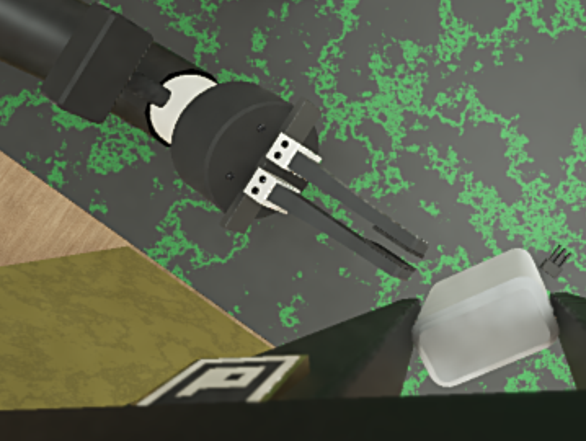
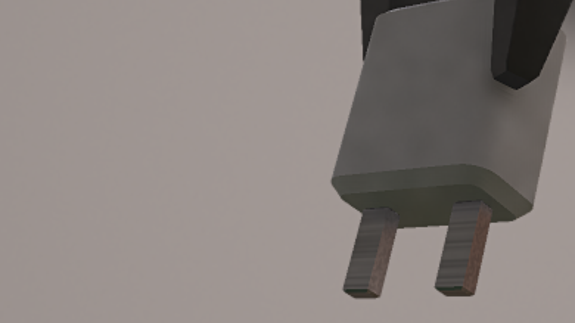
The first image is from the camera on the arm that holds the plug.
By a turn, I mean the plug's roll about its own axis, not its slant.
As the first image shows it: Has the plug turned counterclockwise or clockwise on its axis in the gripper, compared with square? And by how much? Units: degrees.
22.7° counterclockwise
